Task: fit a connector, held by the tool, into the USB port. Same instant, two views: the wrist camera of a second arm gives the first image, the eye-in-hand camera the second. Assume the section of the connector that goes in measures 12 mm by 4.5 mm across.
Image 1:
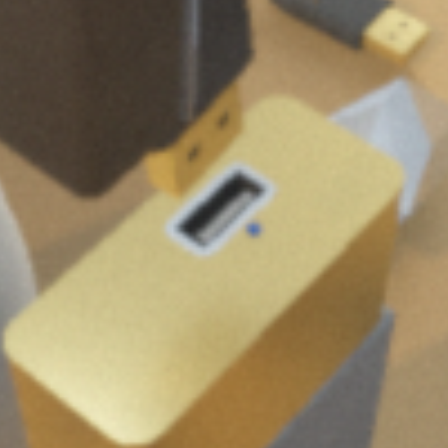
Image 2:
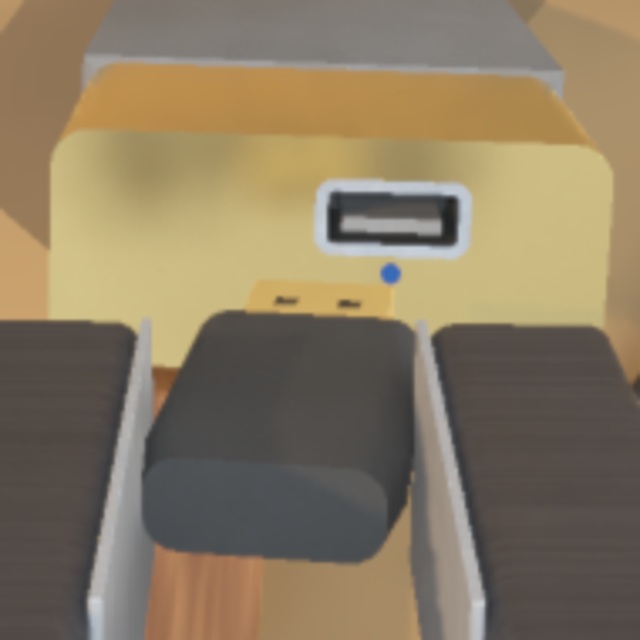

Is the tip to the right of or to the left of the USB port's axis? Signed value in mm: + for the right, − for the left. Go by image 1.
-3

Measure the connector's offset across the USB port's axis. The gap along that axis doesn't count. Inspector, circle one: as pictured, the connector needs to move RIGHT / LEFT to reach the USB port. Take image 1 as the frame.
Right

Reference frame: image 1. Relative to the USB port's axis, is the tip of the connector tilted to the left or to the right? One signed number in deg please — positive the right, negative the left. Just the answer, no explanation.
+5

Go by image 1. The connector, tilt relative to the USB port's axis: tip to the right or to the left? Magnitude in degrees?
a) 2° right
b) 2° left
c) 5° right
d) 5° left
c

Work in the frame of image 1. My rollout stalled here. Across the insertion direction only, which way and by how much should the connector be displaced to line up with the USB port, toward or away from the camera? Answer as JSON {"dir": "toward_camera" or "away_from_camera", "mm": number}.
{"dir": "away_from_camera", "mm": 7}

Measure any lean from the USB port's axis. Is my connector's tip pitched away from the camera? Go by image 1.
Yes.

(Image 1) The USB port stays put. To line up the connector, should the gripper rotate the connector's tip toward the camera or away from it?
Rotate the tip 5° toward the camera.
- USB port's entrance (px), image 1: (221,208)
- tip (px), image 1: (197,156)
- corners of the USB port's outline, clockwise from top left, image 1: (172,228), (237,169), (268,189), (204,250)
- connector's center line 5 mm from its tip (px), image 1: (193,130)
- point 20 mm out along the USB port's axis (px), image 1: (220,101)
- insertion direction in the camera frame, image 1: [0.03, 0.69, 0.72]
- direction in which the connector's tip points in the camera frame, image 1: [0.12, 0.62, 0.78]
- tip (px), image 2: (324,306)
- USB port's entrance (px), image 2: (393,219)
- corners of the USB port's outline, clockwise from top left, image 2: (328,190), (460,194), (457,247), (325,243)
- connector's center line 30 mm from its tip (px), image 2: (282,447)
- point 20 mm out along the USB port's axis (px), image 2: (408,286)
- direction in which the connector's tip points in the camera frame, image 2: [0.14, -0.17, 0.98]
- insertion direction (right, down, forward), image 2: [0.01, -0.17, 0.99]
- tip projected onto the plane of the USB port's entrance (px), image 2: (318,242)
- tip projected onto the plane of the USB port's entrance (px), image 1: (200,253)

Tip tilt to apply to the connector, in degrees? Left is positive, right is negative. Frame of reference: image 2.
+7°

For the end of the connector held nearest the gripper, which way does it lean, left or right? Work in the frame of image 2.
left
